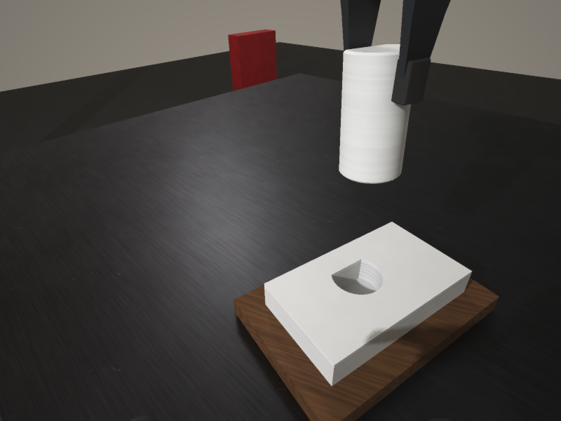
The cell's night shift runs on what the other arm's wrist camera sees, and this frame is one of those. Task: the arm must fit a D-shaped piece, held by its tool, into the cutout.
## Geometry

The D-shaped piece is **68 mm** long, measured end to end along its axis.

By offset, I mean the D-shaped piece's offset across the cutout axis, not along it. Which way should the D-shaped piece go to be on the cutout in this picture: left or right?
right
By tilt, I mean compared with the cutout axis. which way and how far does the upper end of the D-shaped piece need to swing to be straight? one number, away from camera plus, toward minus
-2°
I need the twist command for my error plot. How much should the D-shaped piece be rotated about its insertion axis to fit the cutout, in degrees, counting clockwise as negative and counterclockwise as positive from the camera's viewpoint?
3°
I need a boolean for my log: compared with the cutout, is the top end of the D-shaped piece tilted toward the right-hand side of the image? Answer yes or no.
no
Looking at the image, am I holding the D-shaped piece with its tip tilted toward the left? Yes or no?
No
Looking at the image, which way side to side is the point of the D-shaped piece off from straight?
Right
